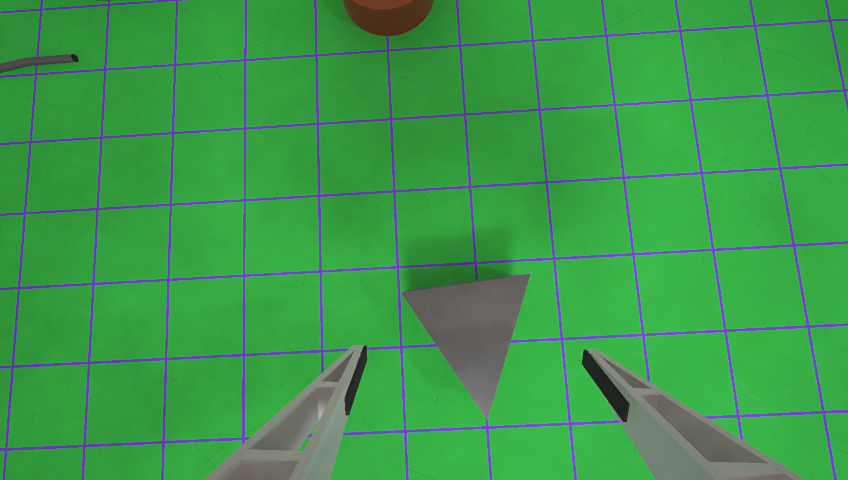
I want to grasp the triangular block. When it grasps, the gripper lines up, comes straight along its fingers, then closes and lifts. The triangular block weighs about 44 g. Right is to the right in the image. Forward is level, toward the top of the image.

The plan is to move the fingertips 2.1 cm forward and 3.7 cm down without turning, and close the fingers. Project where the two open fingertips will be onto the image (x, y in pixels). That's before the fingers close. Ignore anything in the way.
(383, 285) and (542, 287)

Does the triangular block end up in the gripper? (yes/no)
yes

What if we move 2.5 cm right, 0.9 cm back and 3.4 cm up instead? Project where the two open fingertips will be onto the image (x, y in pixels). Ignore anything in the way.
(447, 426) and (768, 433)

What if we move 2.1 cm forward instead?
(368, 288) and (579, 291)
